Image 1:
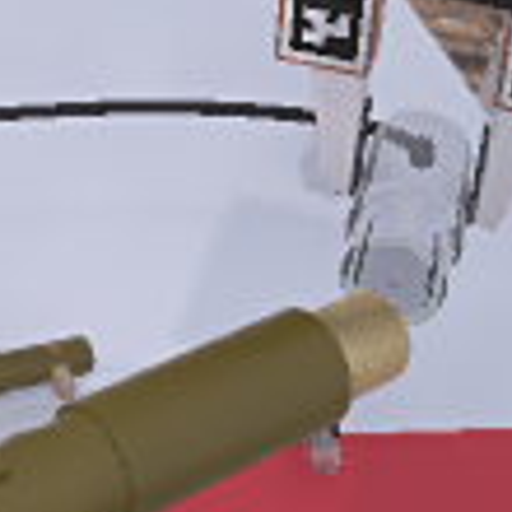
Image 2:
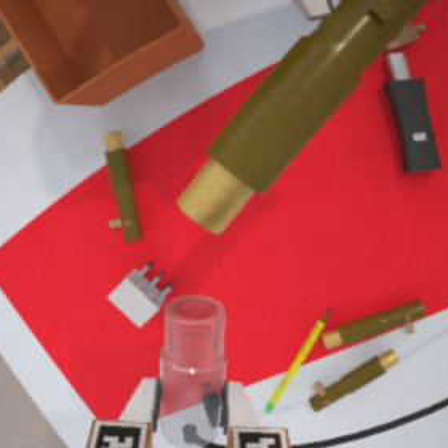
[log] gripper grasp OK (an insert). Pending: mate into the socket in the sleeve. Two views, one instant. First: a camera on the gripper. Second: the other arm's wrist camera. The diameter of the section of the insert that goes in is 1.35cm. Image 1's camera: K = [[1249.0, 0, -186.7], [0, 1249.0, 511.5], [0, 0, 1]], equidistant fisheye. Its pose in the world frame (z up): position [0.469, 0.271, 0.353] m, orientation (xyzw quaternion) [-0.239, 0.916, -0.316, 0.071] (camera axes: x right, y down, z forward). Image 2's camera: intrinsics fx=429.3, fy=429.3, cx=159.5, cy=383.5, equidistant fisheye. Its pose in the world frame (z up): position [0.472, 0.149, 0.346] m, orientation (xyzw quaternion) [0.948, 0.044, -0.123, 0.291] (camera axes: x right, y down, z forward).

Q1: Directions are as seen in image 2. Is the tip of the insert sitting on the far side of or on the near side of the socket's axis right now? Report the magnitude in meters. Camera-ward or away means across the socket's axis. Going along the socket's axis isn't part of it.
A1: 0.0094 m to the near side
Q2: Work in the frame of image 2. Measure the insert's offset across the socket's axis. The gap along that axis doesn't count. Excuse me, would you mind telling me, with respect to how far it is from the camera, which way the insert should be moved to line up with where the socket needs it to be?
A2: Farther from the camera
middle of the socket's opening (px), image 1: (393,282)
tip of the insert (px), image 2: (198,217)
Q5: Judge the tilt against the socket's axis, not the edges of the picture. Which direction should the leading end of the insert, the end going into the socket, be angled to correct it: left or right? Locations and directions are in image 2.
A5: right
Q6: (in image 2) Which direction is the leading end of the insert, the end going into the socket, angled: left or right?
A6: left
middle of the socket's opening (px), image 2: (195,308)
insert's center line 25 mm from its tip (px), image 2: (262,139)
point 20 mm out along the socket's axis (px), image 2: (197,245)
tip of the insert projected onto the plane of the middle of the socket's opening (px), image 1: (403,233)
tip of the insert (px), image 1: (378,334)
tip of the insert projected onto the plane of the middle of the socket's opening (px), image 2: (194,324)
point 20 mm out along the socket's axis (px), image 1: (377,347)
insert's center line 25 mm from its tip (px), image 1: (251,394)
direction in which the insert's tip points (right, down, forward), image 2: [-0.57, 0.63, 0.53]
